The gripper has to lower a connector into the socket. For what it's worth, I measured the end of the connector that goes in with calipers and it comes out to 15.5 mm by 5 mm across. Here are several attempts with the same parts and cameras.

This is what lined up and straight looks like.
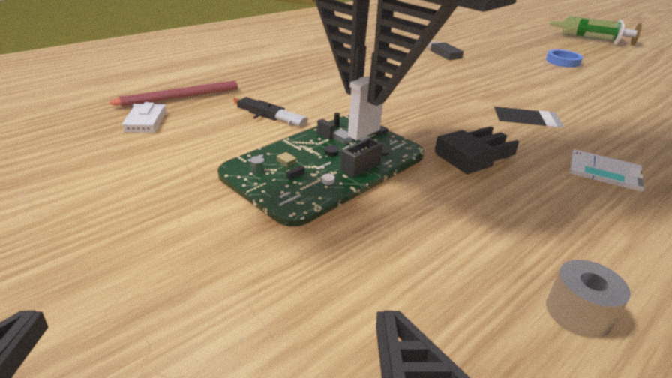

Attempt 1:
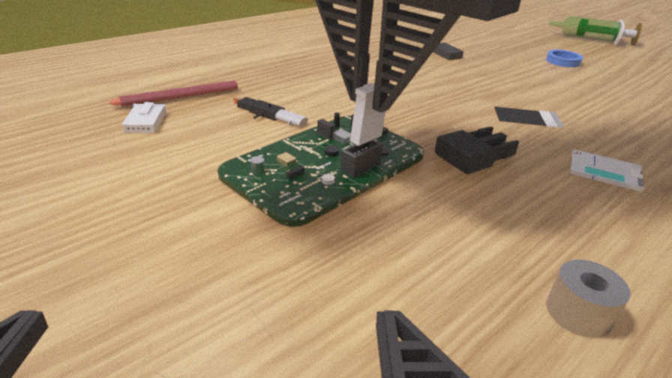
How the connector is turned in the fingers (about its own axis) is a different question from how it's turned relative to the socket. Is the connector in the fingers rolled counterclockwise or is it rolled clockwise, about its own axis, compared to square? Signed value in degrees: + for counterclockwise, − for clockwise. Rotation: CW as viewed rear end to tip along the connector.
0

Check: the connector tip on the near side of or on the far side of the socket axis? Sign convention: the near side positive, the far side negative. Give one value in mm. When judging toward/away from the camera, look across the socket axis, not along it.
-1.2

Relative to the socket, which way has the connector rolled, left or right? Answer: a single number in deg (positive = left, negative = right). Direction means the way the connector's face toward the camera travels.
0

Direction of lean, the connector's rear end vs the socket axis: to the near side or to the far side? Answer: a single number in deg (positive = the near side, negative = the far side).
0
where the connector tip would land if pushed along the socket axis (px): (365, 145)
